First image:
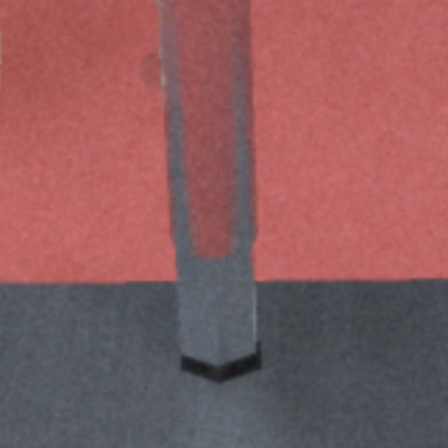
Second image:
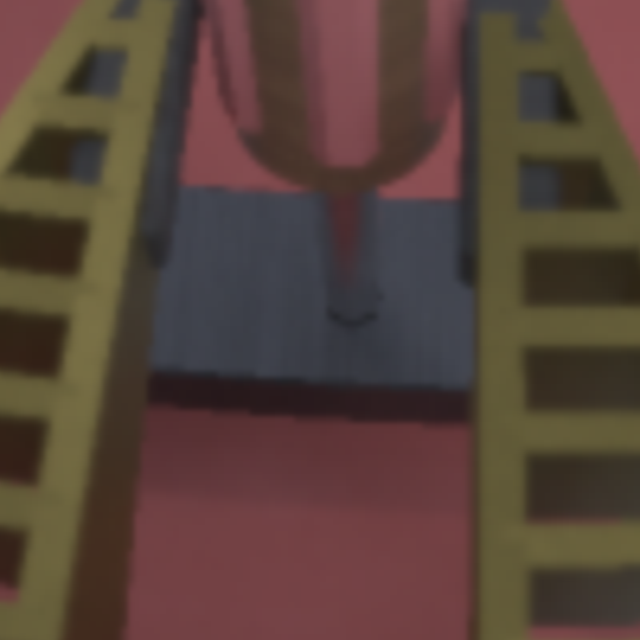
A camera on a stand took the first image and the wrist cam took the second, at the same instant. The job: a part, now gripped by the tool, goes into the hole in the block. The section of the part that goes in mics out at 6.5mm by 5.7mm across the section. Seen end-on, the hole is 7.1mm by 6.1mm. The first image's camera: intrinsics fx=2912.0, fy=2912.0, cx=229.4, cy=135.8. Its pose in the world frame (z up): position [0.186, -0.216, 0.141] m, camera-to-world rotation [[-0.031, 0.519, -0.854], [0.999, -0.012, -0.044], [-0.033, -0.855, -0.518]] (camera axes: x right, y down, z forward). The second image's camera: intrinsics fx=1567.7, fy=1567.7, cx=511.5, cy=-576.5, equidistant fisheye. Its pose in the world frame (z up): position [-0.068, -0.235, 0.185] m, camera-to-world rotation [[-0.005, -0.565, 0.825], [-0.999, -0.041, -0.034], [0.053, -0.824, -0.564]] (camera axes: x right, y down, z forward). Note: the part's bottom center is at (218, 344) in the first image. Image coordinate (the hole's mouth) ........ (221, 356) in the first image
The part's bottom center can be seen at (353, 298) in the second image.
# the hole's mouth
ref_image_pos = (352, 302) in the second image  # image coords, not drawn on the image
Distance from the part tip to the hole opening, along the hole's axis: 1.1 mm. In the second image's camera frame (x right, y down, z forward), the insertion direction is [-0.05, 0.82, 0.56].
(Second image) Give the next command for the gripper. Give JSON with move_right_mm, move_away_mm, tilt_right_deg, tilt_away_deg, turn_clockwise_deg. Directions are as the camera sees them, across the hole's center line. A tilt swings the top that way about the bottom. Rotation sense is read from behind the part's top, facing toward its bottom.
{"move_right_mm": -0.1, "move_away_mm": 0.0, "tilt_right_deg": 0, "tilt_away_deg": 0, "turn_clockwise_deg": 0}
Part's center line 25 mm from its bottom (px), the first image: (206, 56)
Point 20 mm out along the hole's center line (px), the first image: (211, 130)
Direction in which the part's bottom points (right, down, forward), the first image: [0.03, 0.86, 0.51]
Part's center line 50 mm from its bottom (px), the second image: (339, 81)
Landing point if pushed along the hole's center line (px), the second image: (353, 302)
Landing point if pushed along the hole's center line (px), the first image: (219, 356)
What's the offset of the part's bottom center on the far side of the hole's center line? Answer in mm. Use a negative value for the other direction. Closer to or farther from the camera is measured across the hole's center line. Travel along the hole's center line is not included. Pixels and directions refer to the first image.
0
